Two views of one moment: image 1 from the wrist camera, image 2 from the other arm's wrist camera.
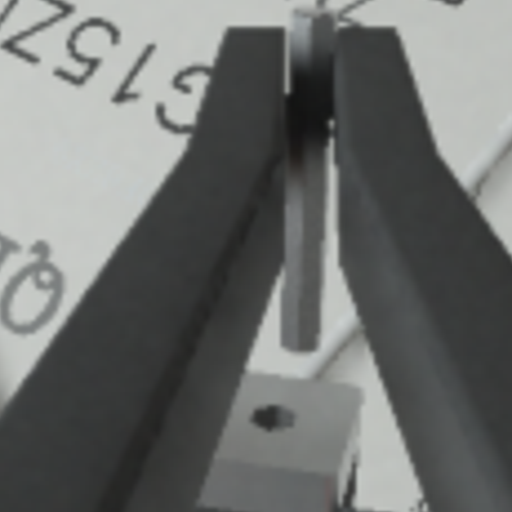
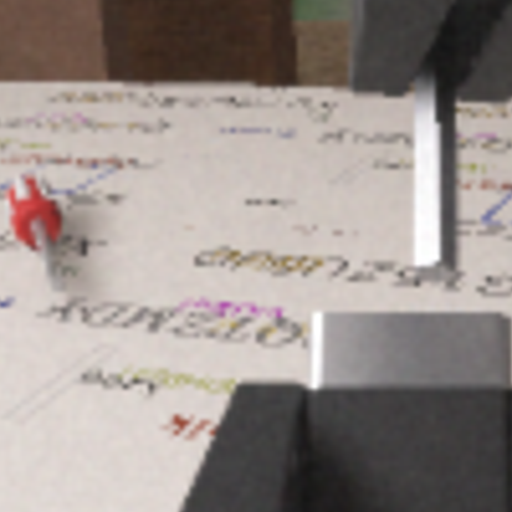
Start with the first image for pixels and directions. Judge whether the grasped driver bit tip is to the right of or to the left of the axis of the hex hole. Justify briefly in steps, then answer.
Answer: Tip at [300, 345], hex hole at [273, 417]
Gap along the axis ≈ 9.1 mm
Pushed straight in, it lands at [298, 413]
Its miss has a component of 24.3 px to the right
Scale that way ≈ 8.68 px/mm
Offset = 24.3 / 8.68 = 2.8 mm
Answer: right

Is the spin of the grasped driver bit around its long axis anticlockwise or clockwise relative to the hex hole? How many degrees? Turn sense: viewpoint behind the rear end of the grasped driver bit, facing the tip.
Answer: Can't tell exactly from this view: probably between 3° clockwise and 40° anticlockwise. A closer look or another angle would help.

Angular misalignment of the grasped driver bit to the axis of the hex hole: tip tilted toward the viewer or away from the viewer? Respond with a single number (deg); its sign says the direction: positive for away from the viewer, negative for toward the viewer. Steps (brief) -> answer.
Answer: If it were straight, the grasped driver bit would be seen about 60° from end-on
It's seen about 60° from end-on
Its rear end leans 60 - 60 = 0°
Answer: 0

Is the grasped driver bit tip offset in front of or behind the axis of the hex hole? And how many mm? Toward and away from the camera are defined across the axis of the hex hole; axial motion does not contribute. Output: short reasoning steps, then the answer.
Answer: The first image: tip at [300, 345], hex hole at [273, 417]
The second image: tip at [436, 274], hex hole at [410, 353]
Let g be the gap along the axis, d the offset away from the first image's camera, and s the offset to the right in the first image
s ≈ 2.8 mm
In the first image it looks 8.2 mm out along the axis: 0.83 g + 0.55 d - 0.01 s = 8.2
In the second image it looks 7.8 mm out along the axis: 0.93 g - 0.37 d - 0.07 s = 7.8
Solving: g = 9.1 mm, d = 1.2 mm
Answer: 1.2 mm behind

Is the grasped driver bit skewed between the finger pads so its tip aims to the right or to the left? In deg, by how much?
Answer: 2° left
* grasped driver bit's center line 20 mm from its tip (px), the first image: [307, 180]
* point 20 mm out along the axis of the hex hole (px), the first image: [278, 262]
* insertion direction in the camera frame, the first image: [-0.04, 0.96, 0.28]
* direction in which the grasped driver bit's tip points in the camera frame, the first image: [-0.04, 0.96, 0.28]
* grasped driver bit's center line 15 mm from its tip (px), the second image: [435, 146]
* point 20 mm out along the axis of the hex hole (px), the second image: [411, 172]
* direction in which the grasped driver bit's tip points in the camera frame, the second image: [0.00, 0.94, -0.34]
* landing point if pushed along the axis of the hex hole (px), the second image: [436, 359]
